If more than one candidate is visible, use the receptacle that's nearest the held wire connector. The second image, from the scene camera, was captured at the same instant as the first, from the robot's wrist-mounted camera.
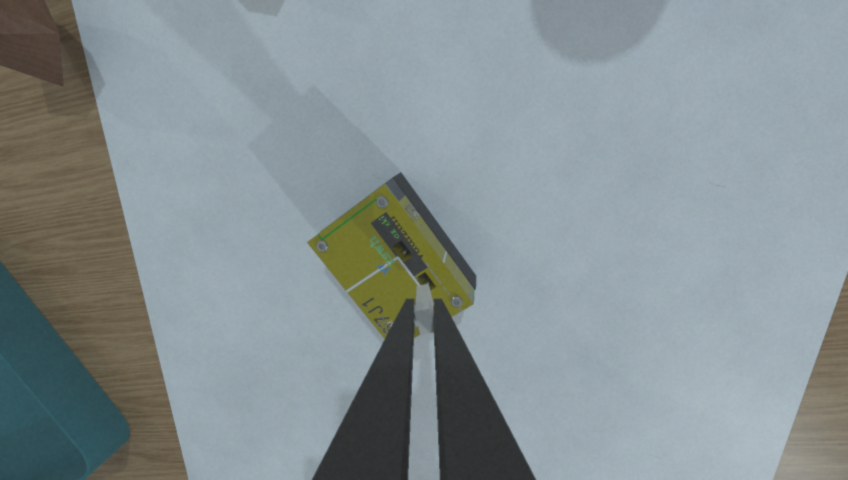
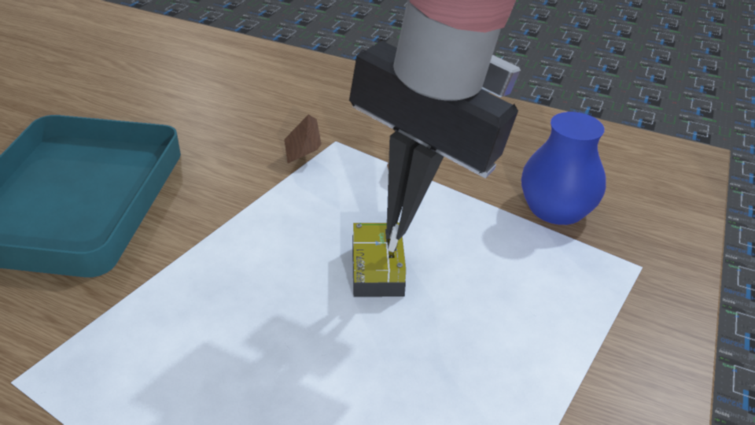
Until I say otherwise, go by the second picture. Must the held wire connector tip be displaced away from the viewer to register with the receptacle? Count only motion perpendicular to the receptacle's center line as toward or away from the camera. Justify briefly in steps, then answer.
The second picture: tip at (391, 248), receptacle at (391, 254)
The first picture: tip at (424, 293), receptacle at (425, 282)
Let g be the gap along the axis, d the offset away from the second picture's camera, and s the offset to the right in the second picture
s ≈ 0.1 mm
In the second picture it looks 5.5 mm out along the axis: 0.74 g + 0.68 d = 5.5
In the first picture it looks 4.4 mm out along the axis: 0.42 g - 0.61 d - 0.67 s = 4.4
Solving: g = 8.7 mm, d = -1.4 mm
Answer: yes

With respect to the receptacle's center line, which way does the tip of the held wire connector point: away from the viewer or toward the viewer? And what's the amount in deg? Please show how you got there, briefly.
If it were straight, the held wire connector would be seen about 48° from end-on
It's seen about 46° from end-on
Its rear end leans 48 - 46 = 2° toward the viewer, so its tip points away from the viewer
Answer: away, 2°

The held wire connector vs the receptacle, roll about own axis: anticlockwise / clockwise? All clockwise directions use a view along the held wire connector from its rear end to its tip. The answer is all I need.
clockwise

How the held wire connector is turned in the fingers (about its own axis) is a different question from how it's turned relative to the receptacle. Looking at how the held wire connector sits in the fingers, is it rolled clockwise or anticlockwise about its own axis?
anticlockwise

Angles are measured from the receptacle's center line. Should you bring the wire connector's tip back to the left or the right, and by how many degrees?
The right, 8°
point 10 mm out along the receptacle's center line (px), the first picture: (422, 292)
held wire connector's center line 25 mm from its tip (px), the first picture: (424, 321)
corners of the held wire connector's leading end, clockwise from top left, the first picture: (416, 286), (428, 283), (432, 300), (421, 303)
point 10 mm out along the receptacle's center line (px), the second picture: (391, 246)
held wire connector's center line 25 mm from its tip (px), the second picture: (397, 228)
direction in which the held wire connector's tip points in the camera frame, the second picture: [-0.17, 0.73, 0.66]
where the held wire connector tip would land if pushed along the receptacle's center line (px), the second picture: (391, 255)
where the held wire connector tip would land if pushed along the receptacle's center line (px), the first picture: (427, 284)

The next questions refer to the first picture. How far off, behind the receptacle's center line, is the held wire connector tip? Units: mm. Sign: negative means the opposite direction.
0.8

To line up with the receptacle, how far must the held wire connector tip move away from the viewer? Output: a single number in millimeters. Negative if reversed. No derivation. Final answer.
-0.8

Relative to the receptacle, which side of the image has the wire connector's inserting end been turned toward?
Left

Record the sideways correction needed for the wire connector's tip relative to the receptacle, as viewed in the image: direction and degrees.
Right, 7°
